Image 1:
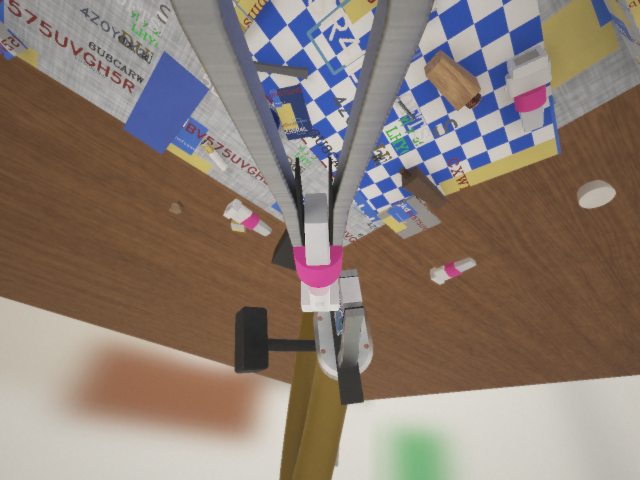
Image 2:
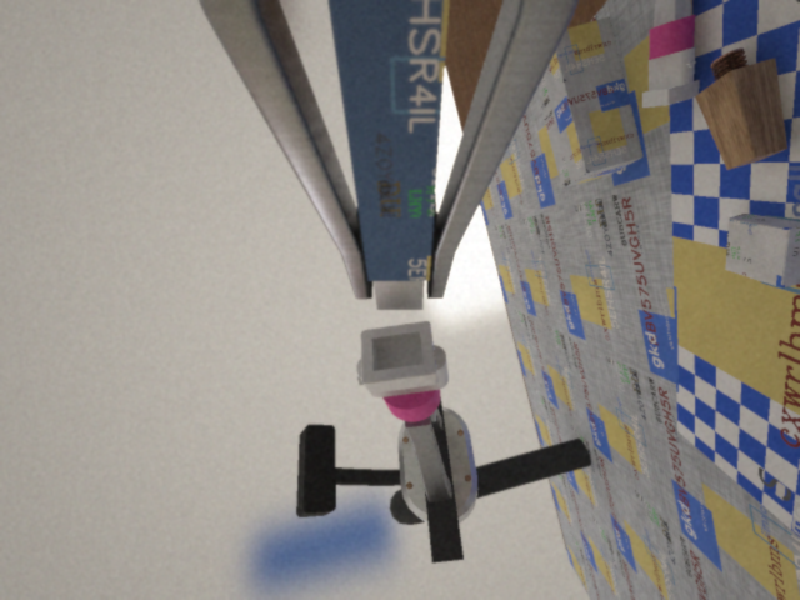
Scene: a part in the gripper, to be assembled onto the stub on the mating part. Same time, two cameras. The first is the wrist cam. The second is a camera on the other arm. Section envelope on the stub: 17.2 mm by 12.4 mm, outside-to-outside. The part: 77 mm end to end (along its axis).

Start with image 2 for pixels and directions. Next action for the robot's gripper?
Swing the part's tail end 8° to the left, pivoting on its leading end. Roll it 5° anticlockwise, as seen from its tail end. Move the part 2 mm to the right and 20 mm away from the viewer. Then guide it straight on.
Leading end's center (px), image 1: (320, 291)
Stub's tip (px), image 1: (350, 289)
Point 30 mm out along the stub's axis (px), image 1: (354, 272)
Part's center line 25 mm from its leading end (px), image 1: (319, 270)
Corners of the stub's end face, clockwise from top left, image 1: (339, 278), (358, 276), (362, 301), (343, 303)
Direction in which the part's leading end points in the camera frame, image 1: [0.00, 0.57, 0.82]
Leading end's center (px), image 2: (397, 350)
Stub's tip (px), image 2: (400, 296)
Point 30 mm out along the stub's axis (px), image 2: (401, 334)
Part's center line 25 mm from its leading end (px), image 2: (406, 377)
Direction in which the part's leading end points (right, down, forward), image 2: [-0.13, -0.54, -0.83]
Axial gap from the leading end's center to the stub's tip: 7 mm
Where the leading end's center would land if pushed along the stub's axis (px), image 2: (396, 342)
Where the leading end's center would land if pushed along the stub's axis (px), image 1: (320, 294)
